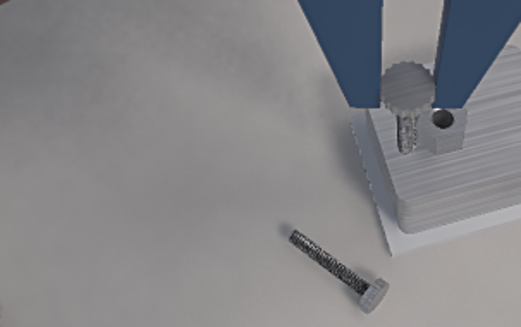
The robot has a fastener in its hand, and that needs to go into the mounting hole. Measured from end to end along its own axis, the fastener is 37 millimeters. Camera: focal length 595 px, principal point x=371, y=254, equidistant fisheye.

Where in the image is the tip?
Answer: x=406, y=146
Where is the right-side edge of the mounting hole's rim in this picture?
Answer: x=453, y=117
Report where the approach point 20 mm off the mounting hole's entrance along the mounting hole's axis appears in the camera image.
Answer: x=445, y=77
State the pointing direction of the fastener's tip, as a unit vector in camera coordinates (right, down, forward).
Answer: [0.05, 0.18, 0.98]
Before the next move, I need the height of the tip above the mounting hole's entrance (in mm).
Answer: 8 mm
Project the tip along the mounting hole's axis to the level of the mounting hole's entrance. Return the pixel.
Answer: x=406, y=160
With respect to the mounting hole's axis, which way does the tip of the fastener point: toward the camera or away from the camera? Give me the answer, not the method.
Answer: away
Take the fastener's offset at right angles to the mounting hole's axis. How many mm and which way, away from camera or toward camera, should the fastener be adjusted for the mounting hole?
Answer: 15 mm away from the camera.
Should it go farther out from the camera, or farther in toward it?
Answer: Farther out from the camera, 15 mm.
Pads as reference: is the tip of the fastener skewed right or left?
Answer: right
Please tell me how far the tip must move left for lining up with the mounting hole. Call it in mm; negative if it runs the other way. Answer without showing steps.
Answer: -10
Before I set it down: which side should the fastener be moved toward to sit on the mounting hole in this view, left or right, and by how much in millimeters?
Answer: Right, 10 millimeters
